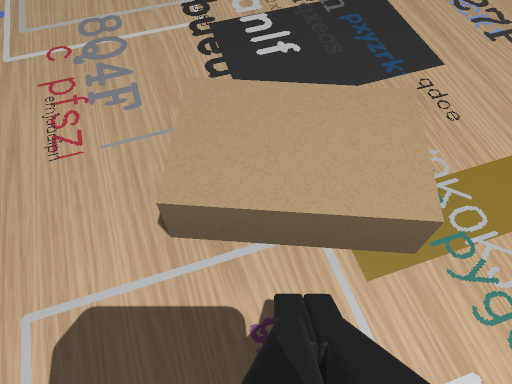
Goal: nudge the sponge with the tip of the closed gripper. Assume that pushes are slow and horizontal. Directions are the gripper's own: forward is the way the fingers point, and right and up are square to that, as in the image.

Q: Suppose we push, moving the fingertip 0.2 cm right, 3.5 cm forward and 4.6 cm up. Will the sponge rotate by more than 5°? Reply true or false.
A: false

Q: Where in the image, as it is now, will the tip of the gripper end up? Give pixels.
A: (298, 176)
